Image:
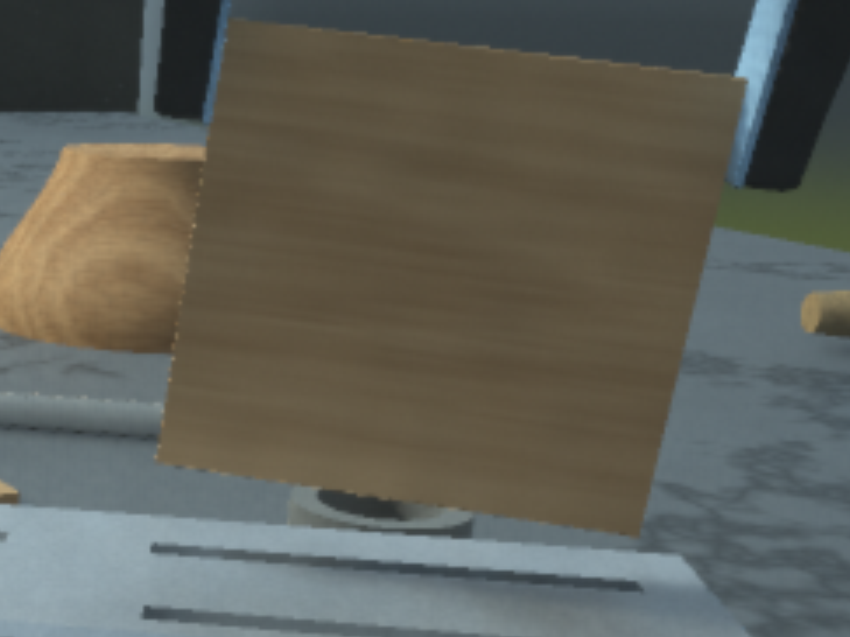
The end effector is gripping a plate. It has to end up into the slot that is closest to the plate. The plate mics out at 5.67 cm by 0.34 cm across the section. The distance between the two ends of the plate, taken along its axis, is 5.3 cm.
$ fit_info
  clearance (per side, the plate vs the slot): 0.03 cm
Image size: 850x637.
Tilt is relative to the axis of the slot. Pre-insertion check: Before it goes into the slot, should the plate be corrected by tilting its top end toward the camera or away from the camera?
Its top end should be tilted 4° toward the camera.
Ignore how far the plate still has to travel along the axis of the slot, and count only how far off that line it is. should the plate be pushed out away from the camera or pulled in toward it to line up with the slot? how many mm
pulled in toward the camera, 2 mm
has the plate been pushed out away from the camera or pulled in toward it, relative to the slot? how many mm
pushed out away from the camera, 2 mm
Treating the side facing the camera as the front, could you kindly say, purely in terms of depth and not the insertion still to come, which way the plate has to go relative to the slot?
Toward the front
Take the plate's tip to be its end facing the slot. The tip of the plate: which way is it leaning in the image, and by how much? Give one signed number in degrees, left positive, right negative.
5°
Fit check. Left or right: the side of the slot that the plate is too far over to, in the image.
Left
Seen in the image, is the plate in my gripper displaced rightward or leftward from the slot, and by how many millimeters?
Leftward, 1 mm
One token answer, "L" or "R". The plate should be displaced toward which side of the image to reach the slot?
R
